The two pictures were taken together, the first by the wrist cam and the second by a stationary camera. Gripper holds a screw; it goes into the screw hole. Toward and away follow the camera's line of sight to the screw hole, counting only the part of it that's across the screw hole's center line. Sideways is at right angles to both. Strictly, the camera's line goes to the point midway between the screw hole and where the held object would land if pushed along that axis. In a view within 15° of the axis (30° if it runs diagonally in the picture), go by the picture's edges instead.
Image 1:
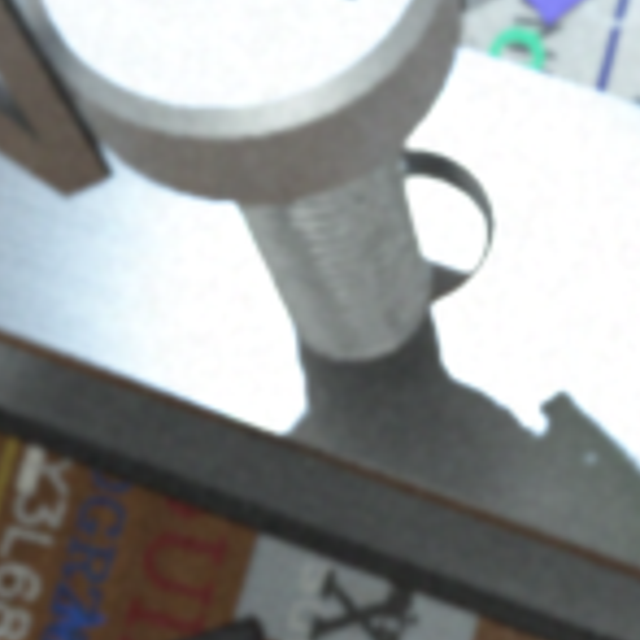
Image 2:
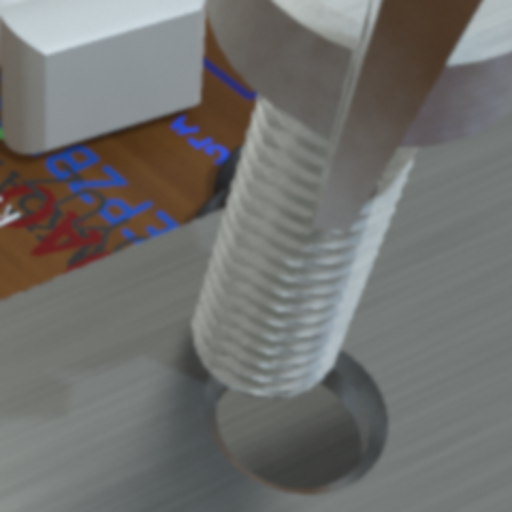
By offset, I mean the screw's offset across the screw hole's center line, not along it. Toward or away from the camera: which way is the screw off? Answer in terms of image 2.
Away from the camera
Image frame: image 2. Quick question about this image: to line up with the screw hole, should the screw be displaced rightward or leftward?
It should be displaced rightward.
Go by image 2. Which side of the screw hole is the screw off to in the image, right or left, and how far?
Left, 7.6 mm
